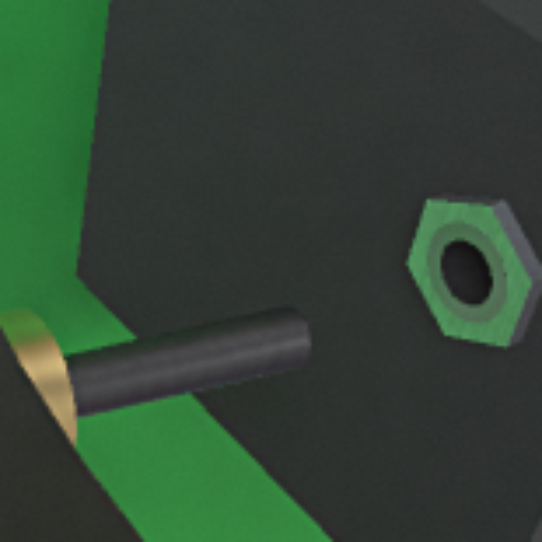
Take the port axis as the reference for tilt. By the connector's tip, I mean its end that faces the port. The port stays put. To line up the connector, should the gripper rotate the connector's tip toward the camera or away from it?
Rotate the tip 2° away from the camera.
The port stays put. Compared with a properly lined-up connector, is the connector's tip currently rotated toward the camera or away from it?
The tip is rotated 2° toward the camera.
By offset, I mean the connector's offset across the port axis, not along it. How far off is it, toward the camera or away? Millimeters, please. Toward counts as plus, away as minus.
-1.8 mm
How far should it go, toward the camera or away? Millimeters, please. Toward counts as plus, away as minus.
+1.8 mm
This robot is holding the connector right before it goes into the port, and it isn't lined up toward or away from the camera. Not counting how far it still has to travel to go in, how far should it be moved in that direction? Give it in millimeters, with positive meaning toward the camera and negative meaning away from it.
+1.8 mm
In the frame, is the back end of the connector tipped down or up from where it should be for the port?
up
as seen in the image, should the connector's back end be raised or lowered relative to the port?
it should be lowered.
